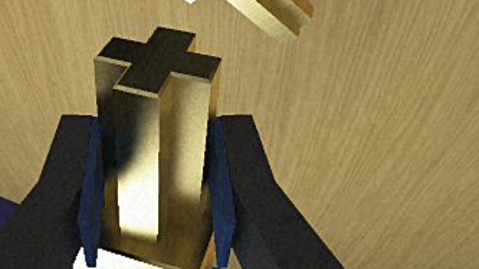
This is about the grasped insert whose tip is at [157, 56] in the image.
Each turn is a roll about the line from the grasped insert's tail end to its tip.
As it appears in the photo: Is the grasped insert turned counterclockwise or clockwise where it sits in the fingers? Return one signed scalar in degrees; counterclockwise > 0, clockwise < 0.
-19.6
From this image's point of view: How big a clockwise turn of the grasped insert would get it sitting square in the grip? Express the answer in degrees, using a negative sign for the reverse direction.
-19.6
